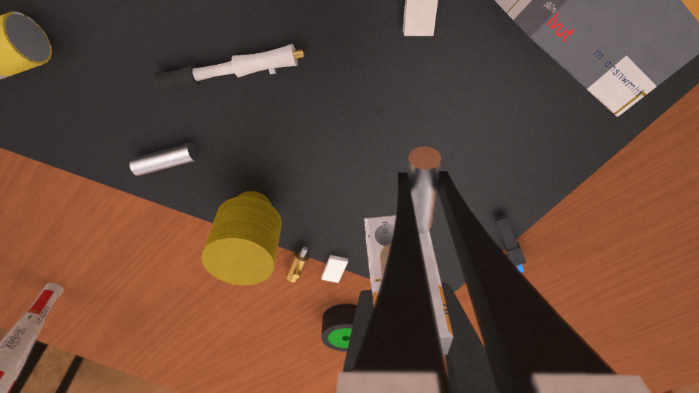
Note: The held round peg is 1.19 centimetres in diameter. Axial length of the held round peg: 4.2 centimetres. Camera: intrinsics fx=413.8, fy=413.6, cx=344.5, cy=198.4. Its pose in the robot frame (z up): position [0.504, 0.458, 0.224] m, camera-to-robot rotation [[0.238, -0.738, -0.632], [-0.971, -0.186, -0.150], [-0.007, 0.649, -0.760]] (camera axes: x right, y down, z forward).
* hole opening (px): x=388, y=234
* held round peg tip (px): x=418, y=222
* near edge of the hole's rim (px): x=387, y=246
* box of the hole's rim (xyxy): [374, 223, 401, 246]
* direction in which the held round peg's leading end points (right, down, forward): [0.08, 0.62, 0.78]
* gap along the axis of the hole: 1.4 mm
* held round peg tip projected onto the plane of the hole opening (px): x=418, y=224
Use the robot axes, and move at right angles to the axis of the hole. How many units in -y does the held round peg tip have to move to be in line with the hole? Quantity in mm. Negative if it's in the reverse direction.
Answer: -13.0
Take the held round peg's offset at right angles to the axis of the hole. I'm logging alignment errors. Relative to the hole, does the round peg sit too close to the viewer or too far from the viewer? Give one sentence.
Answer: It sits too far from the viewer.
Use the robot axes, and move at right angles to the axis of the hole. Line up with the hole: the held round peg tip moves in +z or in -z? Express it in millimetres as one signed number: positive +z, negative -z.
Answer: 4.8
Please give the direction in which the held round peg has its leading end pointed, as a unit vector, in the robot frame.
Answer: [-0.93, -0.31, -0.19]
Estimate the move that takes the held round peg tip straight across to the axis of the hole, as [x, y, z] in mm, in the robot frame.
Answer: [-5.3, 13.0, 4.8]
